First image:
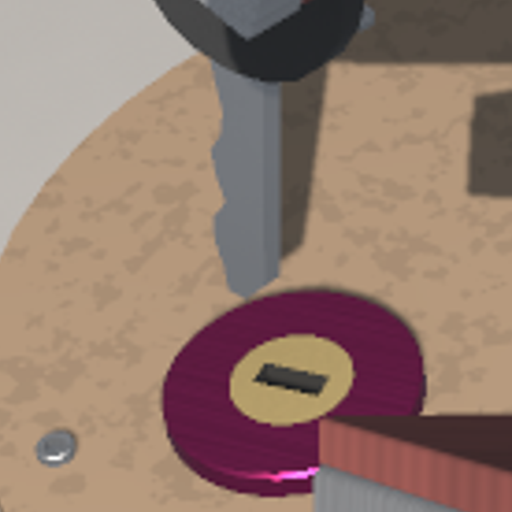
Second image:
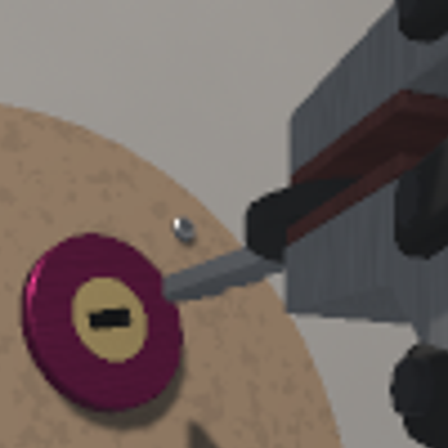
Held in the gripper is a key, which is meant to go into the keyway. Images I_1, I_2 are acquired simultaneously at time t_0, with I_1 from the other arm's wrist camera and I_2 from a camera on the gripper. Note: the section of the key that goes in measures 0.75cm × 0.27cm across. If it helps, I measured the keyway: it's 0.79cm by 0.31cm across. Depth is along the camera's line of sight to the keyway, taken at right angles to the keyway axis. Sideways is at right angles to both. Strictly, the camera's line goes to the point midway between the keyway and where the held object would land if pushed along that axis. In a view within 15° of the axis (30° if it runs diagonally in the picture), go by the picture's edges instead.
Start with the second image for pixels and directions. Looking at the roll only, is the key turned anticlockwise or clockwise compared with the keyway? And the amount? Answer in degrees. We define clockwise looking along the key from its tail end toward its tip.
13° clockwise

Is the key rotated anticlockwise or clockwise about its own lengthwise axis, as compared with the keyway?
Clockwise

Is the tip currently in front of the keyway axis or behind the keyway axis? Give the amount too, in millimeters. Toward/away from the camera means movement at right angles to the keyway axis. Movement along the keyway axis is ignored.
3.3 mm behind

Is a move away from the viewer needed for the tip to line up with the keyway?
No

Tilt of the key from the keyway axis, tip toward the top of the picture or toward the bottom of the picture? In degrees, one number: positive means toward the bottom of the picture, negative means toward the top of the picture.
-5

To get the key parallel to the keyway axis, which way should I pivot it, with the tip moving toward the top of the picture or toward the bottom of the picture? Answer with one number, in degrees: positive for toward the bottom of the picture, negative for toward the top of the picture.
5

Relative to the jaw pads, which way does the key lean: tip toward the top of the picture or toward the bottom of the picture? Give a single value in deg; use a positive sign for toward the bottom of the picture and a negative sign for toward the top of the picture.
2

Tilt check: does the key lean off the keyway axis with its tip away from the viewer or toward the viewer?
Away

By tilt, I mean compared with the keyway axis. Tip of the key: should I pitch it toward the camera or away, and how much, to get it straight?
Toward, 8°
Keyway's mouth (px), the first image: (291, 379)
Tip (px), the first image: (245, 289)
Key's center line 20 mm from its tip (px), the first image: (243, 135)
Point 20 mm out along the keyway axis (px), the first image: (262, 242)
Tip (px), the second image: (174, 293)
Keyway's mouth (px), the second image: (110, 318)
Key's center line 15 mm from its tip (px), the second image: (231, 273)
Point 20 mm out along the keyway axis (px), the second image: (186, 276)
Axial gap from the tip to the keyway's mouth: 12.3 mm
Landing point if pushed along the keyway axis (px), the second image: (128, 318)
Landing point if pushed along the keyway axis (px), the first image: (263, 371)
